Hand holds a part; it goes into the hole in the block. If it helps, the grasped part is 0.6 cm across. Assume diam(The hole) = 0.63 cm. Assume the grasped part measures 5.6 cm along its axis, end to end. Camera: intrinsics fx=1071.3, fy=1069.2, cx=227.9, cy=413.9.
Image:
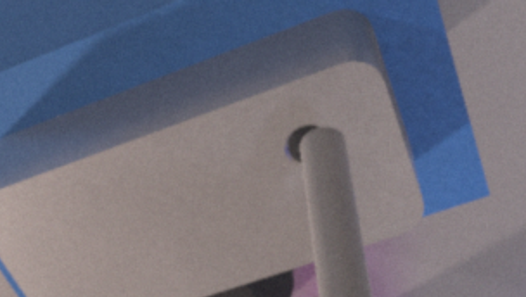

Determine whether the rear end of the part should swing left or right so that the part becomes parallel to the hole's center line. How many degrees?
Left, 1°
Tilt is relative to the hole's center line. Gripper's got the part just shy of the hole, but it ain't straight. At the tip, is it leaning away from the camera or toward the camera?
Toward
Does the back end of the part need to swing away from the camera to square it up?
No
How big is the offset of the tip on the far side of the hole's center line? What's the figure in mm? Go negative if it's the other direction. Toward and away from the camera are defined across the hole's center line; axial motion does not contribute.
-7.7
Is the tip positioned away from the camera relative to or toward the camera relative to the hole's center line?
Toward
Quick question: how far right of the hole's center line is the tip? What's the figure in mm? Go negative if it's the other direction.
+1.8
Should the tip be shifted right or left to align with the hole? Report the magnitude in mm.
Left, 1.8 mm
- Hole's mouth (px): (309,146)
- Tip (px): (323,145)
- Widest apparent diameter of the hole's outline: 44 px
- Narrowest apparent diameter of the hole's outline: 38 px
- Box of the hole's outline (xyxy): [287, 127, 331, 165]
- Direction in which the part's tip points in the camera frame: [-0.05, -0.81, 0.58]
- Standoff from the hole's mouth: 12.8 mm
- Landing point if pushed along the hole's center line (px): (317,96)
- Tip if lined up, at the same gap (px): (314,196)
